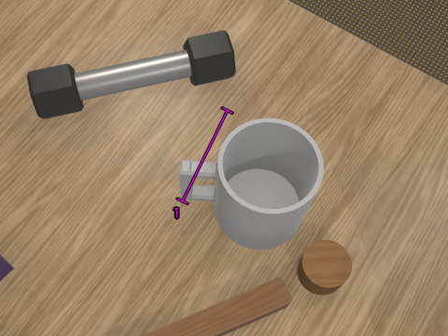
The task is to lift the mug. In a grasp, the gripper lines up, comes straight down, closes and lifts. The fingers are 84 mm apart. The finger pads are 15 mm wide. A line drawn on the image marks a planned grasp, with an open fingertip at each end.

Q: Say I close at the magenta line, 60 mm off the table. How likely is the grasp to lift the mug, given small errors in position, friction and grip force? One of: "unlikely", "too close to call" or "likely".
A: likely
